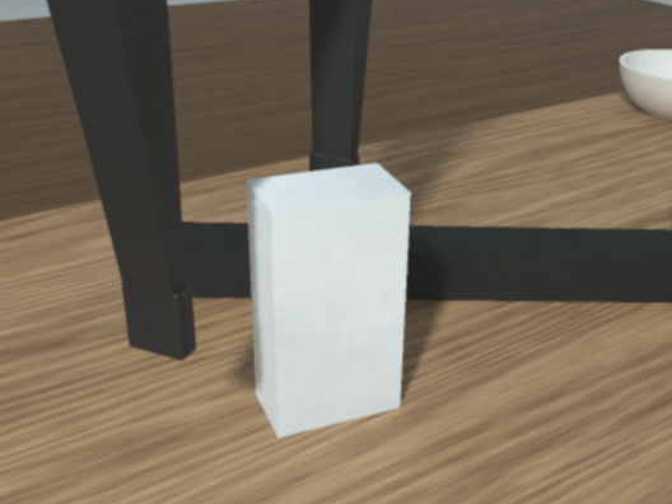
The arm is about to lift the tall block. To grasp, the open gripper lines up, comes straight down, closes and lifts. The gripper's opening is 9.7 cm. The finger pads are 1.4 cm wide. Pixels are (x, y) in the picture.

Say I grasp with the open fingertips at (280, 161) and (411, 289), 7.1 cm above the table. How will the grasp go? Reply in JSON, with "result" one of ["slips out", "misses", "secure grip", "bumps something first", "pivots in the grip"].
{"result": "secure grip"}
